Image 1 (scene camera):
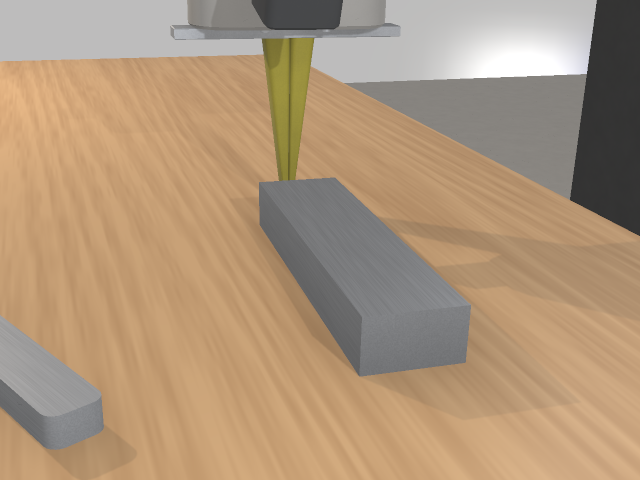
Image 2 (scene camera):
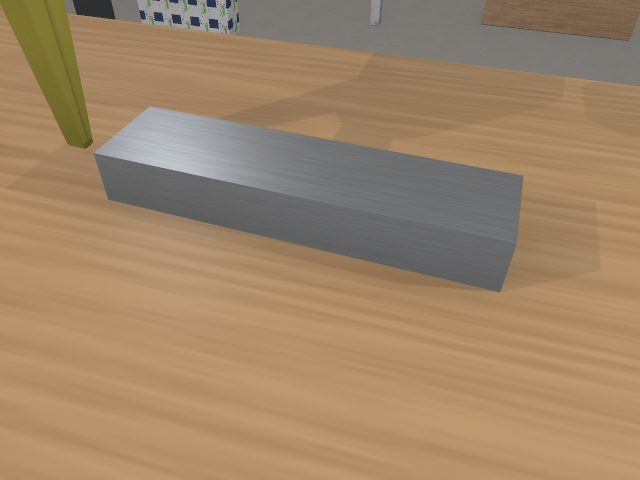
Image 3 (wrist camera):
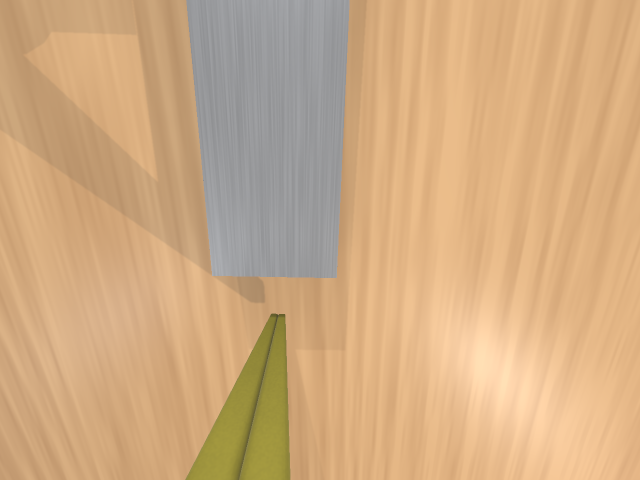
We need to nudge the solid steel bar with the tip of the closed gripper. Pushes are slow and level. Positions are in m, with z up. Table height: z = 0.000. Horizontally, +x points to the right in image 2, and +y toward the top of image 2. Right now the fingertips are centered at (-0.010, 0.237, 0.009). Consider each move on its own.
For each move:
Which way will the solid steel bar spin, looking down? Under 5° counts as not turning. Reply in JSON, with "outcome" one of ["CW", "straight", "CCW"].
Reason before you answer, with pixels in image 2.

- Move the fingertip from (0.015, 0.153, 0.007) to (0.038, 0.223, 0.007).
Center of mass: (304, 188)
Path: (75, 270) to (175, 166)
Looking along the push, its line passes 0.066 m left of the center of mass.
Pushing on the left turns it clockwise.
Answer: {"outcome": "CW"}

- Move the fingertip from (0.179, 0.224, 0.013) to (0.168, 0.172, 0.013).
Center of mass: (304, 188)
Path: (476, 155) to (476, 226)
Looking along the push, its line passes 0.073 m left of the center of mass.
Pushing on the left turns it clockwise.
Answer: {"outcome": "CW"}

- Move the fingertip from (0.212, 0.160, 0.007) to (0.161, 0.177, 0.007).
Center of mass: (304, 188)
Path: (593, 260) to (454, 230)
The line of the push goes through the center of mass.
That leaves almost no lever to turn it.
Answer: {"outcome": "straight"}
